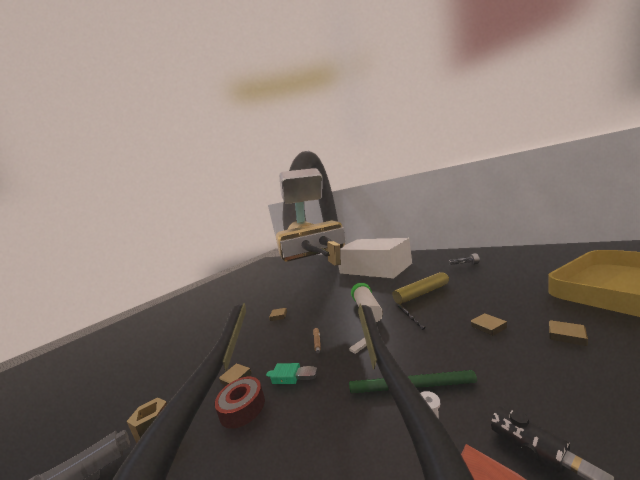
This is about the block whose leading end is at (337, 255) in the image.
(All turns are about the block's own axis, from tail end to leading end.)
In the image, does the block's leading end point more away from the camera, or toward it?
toward

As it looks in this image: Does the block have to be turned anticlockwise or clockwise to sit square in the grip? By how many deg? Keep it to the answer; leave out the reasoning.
anticlockwise, 7°

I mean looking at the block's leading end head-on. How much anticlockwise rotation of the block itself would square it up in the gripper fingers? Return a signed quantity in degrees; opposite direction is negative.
7

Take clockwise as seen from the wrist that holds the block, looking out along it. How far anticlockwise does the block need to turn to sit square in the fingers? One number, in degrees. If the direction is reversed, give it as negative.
-7
